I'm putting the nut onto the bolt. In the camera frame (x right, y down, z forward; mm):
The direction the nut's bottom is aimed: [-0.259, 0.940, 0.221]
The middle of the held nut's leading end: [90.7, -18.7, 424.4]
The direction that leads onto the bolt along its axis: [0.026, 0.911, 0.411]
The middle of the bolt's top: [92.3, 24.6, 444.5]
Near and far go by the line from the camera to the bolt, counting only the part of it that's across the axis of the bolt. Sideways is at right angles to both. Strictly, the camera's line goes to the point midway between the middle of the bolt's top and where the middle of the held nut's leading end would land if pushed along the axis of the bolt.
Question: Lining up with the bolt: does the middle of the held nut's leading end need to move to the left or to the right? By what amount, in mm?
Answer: Right, 0.2 mm

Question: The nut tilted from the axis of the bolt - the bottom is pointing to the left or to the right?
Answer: Left

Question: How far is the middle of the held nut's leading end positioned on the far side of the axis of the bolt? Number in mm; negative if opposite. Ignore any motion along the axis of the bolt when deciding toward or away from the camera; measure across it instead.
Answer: -0.6

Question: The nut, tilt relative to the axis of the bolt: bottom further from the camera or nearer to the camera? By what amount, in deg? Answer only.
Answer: Nearer, 14°
